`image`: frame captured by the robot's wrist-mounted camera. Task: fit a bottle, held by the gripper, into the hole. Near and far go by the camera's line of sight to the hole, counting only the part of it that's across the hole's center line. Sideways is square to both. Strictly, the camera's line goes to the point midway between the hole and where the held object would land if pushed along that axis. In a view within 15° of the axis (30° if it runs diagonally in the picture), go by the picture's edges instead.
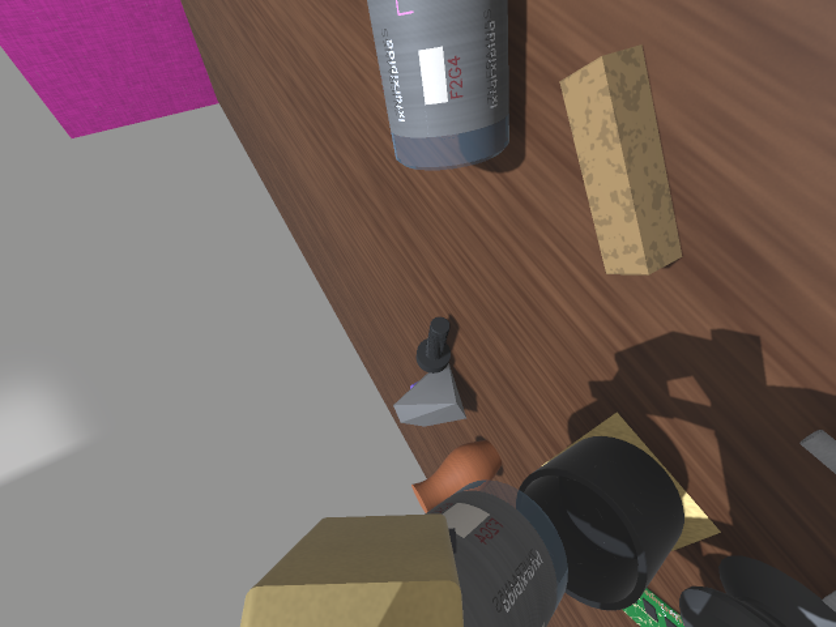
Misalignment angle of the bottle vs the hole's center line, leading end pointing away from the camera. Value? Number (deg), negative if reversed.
12
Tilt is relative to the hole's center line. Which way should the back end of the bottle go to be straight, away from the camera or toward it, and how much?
Away from the camera, 12 degrees.
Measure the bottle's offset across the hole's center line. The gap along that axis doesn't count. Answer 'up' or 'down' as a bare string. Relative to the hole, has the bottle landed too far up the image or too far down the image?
up
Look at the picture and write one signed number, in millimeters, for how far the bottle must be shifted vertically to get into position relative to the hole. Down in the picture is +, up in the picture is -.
+14.1 mm
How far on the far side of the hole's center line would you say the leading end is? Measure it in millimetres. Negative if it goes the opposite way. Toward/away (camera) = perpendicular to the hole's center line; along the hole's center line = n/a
1.0
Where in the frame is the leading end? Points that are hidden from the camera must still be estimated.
x=503, y=544
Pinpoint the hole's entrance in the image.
x=572, y=537
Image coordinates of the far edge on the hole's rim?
x=541, y=563
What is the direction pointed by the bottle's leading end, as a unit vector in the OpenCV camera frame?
[0.60, -0.02, 0.80]
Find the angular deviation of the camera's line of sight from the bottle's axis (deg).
39 degrees
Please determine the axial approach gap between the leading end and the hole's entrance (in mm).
32.0 mm
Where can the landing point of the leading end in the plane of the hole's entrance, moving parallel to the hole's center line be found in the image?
x=547, y=508
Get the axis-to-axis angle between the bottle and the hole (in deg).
13 degrees
